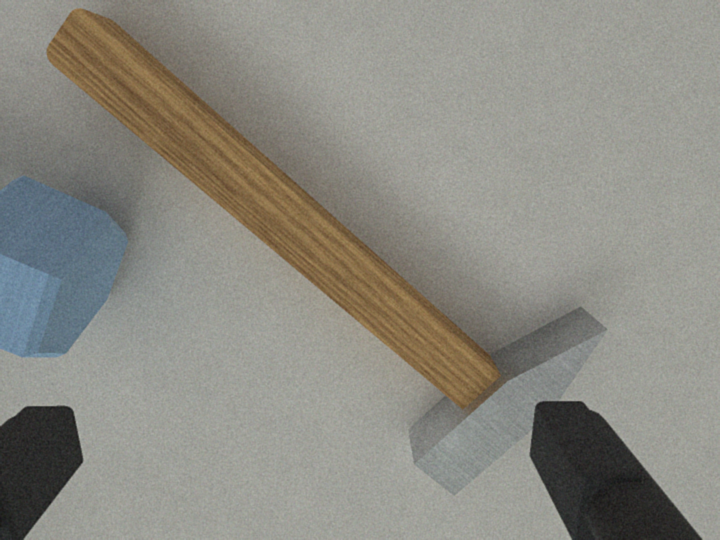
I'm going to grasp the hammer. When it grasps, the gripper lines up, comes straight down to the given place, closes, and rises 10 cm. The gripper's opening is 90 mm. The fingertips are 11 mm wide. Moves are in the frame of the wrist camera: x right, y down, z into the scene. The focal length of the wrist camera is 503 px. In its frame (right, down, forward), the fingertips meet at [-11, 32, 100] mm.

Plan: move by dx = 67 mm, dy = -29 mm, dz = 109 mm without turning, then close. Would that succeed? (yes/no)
no

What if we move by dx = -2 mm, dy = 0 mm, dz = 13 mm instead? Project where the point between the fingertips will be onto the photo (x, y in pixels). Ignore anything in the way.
[302, 414]

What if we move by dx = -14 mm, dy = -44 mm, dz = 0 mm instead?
[236, 214]

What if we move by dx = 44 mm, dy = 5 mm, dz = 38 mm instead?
[482, 406]

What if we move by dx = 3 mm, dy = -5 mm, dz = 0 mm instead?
[319, 405]

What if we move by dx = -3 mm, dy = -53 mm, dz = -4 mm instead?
[286, 164]

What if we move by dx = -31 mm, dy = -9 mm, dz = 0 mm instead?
[152, 385]
